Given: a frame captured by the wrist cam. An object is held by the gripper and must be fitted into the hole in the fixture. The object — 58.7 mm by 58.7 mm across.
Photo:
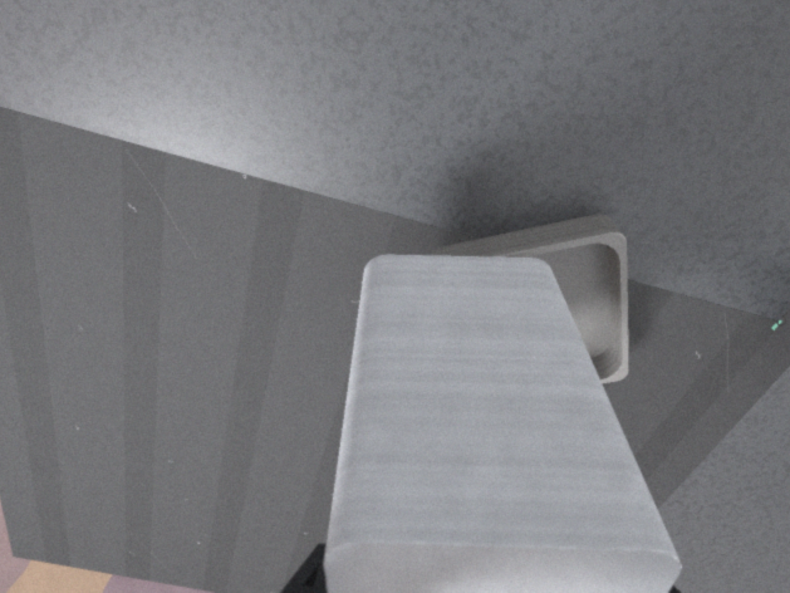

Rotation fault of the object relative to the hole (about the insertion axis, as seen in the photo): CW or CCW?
CW
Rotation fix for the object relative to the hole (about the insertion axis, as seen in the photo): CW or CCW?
CCW
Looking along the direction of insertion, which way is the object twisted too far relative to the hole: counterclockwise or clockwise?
clockwise
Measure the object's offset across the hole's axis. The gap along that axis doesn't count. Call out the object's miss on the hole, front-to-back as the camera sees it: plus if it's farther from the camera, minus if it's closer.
-20 mm
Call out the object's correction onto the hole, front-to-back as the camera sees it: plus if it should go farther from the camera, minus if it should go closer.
+20 mm
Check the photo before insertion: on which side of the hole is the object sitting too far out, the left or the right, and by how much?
The left, 28 mm
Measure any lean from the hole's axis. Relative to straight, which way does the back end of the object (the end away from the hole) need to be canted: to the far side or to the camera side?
Camera side
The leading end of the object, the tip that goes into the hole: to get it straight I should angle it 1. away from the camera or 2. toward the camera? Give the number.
1
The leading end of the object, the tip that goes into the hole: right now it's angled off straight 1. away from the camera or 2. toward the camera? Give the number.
2
